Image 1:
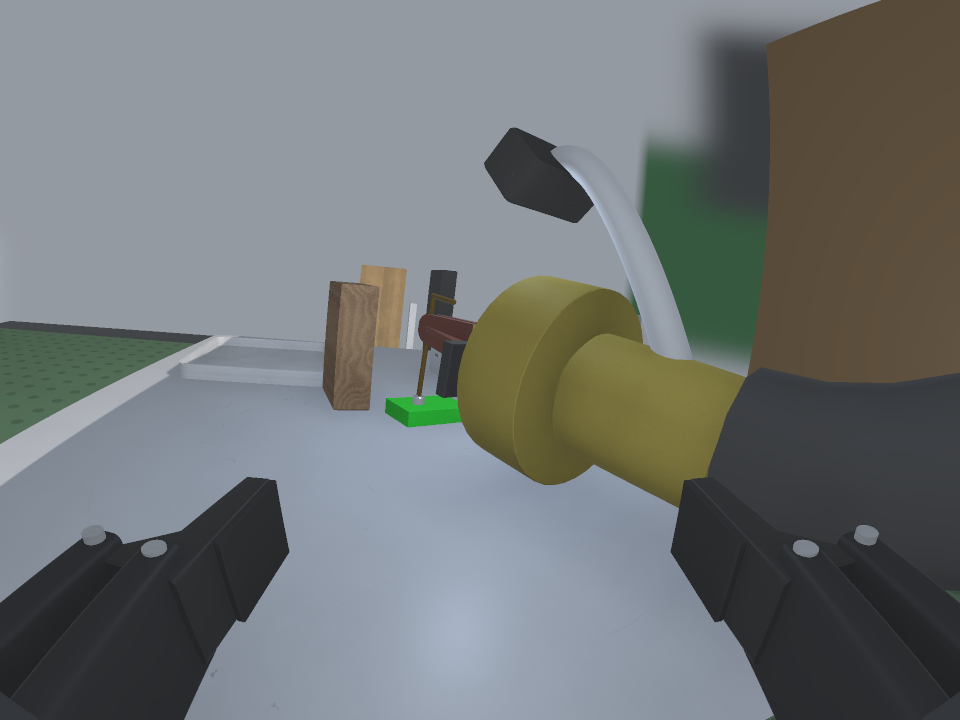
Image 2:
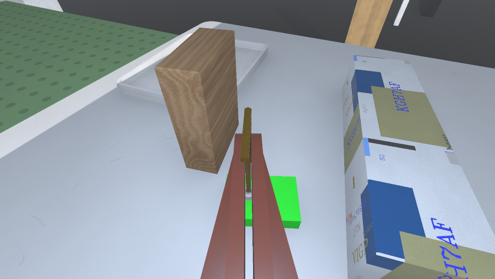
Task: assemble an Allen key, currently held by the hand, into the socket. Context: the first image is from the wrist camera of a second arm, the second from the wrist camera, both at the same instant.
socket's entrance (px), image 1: (418, 396)
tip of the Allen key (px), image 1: (418, 395)
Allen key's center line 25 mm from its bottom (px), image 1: (424, 355)
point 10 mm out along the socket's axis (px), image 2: (248, 180)
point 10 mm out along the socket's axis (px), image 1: (420, 379)
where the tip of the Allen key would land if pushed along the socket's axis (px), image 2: (248, 190)
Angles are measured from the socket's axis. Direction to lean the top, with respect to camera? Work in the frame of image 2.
Away from the camera.
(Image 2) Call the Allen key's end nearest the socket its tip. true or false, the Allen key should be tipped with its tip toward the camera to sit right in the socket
true
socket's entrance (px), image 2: (248, 190)
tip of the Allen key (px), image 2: (248, 190)
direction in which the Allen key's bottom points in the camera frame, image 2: [0.01, 0.64, 0.76]
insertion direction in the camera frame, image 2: [0.01, 0.71, 0.71]
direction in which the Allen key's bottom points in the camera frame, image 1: [-0.17, 0.96, 0.22]
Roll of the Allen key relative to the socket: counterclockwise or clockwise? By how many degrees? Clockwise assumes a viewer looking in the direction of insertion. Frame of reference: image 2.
Hard to tell from this view: probably between 39° clockwise and 12° counterclockwise. A closer look or another angle would help.
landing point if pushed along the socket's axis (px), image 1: (418, 396)
